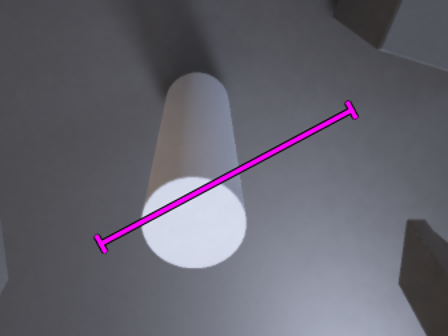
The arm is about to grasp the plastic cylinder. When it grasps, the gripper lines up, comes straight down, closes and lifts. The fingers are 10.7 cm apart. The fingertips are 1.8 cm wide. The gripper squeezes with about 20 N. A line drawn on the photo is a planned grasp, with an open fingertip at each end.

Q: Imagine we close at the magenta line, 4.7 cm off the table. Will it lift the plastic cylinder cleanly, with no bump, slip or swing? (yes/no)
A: yes
